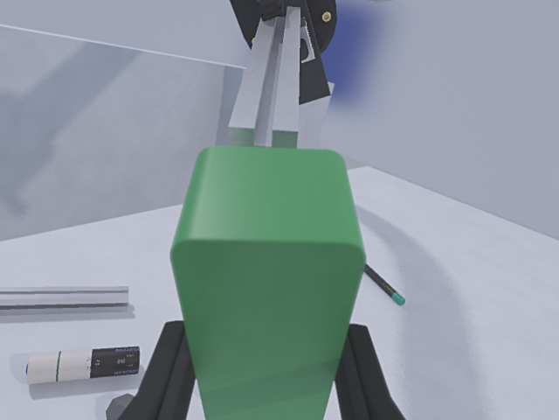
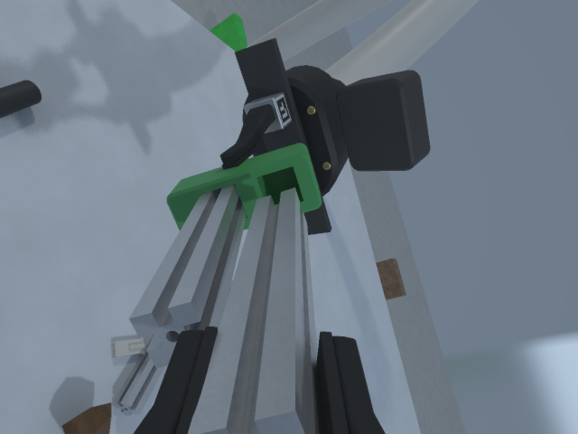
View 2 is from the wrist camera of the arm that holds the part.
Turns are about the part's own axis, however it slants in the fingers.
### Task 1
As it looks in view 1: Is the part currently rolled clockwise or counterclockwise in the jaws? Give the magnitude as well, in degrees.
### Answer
22° clockwise
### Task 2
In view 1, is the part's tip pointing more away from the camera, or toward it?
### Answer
toward
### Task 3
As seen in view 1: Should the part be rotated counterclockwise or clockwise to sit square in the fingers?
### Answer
counterclockwise
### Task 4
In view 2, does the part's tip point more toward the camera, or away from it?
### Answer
away
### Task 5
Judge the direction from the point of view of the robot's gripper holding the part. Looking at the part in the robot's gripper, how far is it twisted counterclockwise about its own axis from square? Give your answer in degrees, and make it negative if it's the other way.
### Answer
22
